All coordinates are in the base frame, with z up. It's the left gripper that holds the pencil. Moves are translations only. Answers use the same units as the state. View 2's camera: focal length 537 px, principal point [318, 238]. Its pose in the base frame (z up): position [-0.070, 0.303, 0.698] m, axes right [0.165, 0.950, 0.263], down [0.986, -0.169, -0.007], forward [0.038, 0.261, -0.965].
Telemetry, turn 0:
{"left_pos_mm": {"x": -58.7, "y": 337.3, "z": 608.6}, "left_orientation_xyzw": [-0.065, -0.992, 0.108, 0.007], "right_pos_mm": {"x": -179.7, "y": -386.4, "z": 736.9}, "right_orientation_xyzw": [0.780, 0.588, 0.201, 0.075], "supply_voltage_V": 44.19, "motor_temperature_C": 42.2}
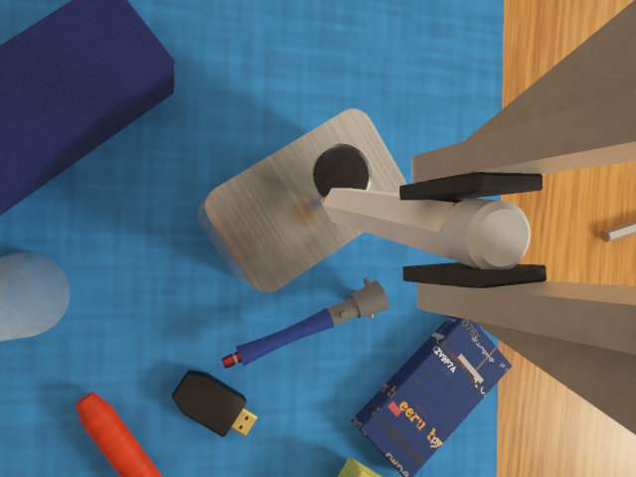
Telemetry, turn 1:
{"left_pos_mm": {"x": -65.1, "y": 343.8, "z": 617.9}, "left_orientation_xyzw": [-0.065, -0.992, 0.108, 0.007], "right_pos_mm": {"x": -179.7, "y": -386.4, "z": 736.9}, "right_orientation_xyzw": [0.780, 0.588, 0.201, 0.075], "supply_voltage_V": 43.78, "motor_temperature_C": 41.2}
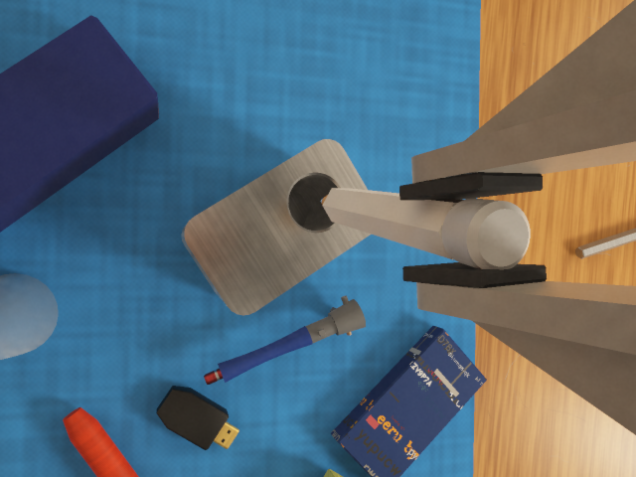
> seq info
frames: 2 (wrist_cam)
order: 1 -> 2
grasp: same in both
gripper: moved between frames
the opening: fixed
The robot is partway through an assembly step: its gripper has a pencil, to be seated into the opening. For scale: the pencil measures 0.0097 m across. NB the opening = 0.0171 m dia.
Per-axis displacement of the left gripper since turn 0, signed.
{"x": -6.4, "y": 6.5, "z": 9.3}
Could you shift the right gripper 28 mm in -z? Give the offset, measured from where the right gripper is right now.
{"x": 0.0, "y": 0.0, "z": -28.0}
